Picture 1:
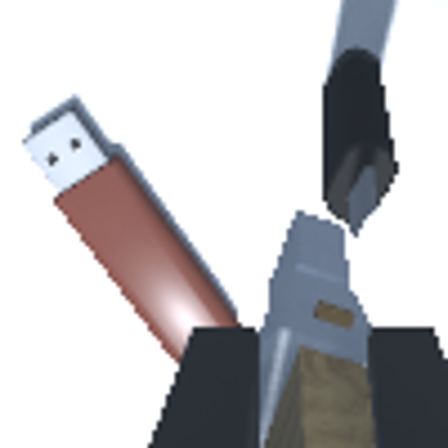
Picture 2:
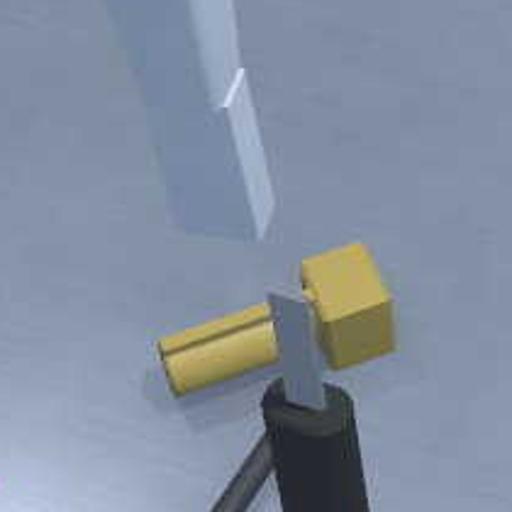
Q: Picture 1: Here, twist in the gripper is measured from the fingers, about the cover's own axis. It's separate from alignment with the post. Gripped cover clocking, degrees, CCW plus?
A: -19.6°
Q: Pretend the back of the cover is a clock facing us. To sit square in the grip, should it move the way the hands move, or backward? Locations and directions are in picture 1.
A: It should move backward, 19.6°.
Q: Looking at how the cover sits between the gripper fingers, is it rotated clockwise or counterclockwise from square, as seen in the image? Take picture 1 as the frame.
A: Clockwise
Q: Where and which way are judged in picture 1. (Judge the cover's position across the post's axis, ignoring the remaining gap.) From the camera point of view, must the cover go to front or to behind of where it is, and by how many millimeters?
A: To behind, 5.4 mm
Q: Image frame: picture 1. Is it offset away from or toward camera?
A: Toward
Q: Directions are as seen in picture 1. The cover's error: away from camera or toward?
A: Toward the camera.
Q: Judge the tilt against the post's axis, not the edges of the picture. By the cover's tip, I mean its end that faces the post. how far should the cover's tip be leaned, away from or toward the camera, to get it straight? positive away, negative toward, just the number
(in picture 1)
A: -1.9°
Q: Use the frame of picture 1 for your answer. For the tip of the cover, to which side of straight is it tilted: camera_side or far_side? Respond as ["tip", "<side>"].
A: ["tip", "far_side"]
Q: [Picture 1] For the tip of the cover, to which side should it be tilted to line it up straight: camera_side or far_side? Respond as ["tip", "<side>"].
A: ["tip", "camera_side"]
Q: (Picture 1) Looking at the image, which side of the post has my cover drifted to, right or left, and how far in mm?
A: Left, 7.9 mm
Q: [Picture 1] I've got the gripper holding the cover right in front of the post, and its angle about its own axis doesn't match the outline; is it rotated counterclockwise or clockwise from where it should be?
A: It's rotated 8.5° counterclockwise from where it should be.
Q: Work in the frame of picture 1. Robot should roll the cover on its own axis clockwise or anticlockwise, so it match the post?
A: clockwise
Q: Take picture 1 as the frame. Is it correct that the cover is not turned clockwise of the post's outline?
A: Yes
